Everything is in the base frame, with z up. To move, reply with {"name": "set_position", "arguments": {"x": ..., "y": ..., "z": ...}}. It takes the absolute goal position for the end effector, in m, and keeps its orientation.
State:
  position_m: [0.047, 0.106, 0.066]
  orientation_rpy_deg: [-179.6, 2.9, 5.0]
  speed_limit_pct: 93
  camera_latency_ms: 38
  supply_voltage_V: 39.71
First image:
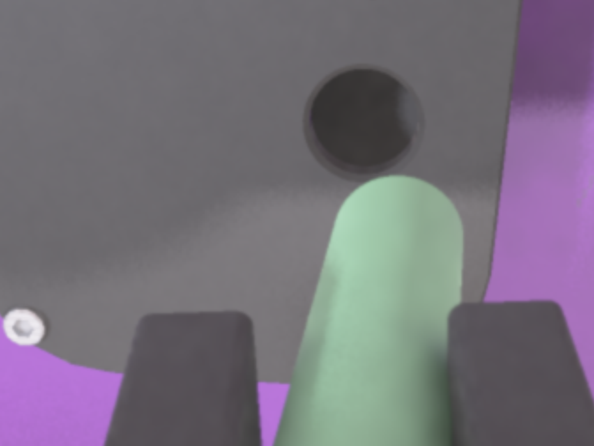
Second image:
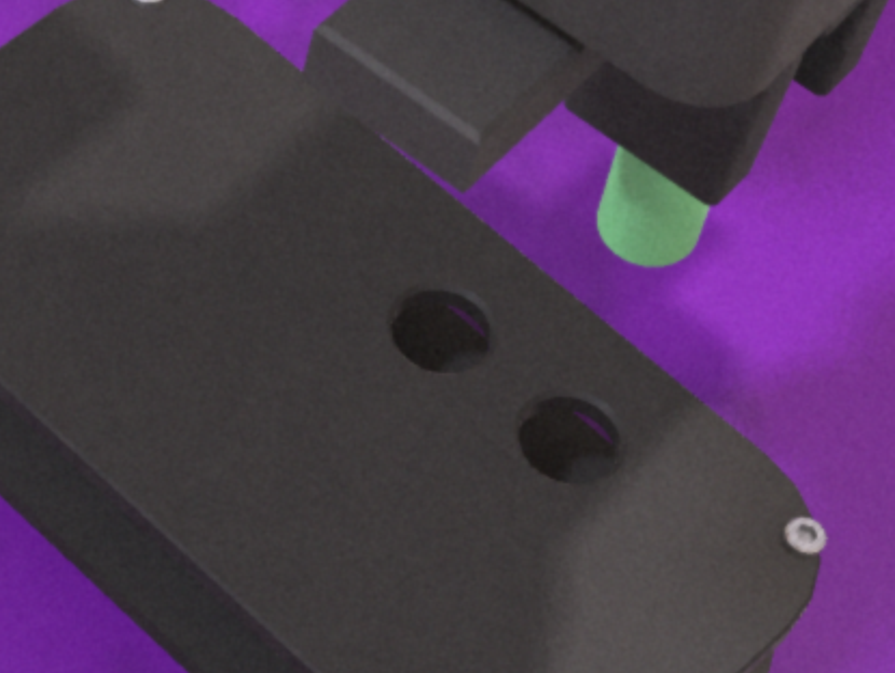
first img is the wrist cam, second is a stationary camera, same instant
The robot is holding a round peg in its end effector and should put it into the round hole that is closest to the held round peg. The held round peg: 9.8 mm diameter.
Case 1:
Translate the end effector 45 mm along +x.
{"name": "set_position", "arguments": {"x": 0.092, "y": 0.106, "z": 0.066}}
